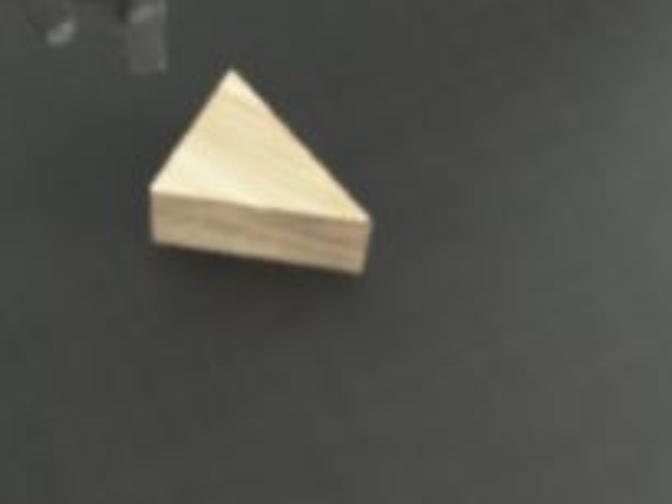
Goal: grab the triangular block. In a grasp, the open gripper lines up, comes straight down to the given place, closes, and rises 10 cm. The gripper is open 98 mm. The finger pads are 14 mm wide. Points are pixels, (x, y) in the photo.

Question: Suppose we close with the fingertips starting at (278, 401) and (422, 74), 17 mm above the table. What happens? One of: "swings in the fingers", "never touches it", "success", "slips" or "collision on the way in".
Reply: success
